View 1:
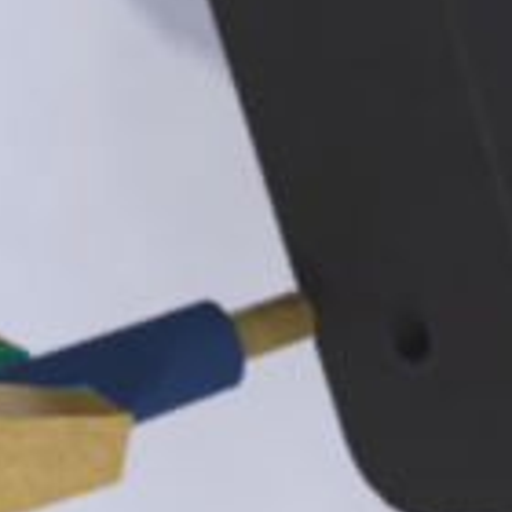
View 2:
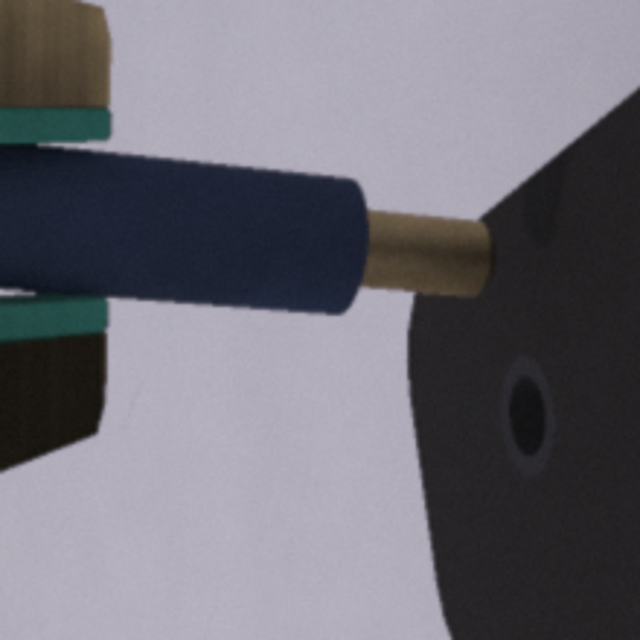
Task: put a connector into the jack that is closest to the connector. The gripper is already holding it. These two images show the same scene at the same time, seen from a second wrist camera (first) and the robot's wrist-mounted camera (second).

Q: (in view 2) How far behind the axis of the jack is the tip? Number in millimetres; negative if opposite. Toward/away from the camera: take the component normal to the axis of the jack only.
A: -2.0

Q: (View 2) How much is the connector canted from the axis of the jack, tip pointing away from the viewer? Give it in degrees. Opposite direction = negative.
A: 0

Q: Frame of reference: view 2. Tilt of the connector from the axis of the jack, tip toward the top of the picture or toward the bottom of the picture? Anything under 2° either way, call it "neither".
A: down

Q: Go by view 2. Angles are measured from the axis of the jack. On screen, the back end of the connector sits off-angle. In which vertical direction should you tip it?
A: Down
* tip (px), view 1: [306, 312]
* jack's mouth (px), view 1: [409, 336]
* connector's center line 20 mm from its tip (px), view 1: [142, 371]
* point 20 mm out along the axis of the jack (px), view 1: [259, 405]
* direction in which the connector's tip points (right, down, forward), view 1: [0.82, -0.28, 0.50]
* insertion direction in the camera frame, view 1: [0.75, -0.30, 0.59]
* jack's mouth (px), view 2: [527, 416]
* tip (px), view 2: [484, 259]
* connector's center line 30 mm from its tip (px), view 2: [75, 221]
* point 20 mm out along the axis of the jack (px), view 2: [269, 432]
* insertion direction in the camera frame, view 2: [0.91, 0.02, 0.41]
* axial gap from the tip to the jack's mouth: 3.9 mm
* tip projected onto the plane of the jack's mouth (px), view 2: [532, 258]
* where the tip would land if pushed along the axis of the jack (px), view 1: [332, 301]

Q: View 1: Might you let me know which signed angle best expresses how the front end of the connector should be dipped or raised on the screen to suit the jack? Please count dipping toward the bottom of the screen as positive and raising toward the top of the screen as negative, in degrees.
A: -3°
